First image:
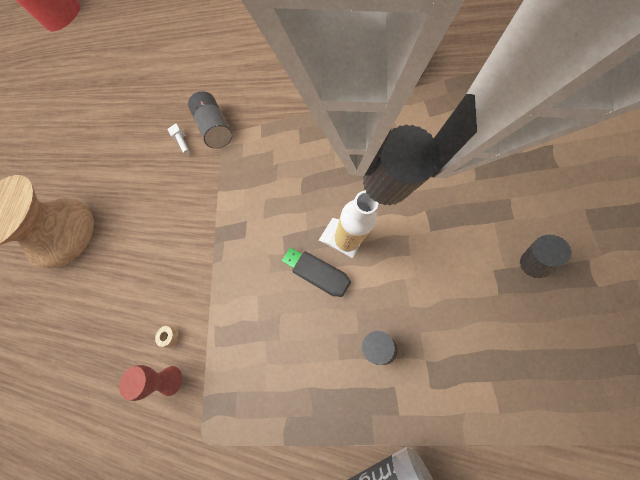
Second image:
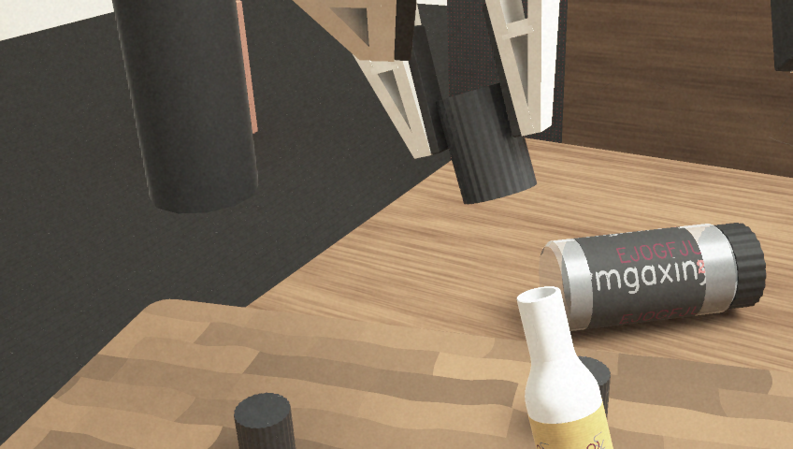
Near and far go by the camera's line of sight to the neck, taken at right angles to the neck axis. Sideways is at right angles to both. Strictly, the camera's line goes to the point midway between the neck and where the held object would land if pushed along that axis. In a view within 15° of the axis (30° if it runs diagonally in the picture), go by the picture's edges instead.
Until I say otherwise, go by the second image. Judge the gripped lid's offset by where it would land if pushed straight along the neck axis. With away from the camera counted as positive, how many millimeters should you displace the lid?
-1 mm
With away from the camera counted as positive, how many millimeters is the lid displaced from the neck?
1 mm
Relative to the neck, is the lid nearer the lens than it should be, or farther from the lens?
Farther
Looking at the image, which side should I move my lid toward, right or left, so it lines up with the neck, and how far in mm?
Right, 3 mm
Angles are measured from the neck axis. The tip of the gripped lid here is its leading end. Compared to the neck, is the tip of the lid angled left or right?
Right.
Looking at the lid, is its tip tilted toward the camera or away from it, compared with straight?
toward
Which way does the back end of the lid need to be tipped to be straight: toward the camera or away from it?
The back end needs to be tipped toward the camera.
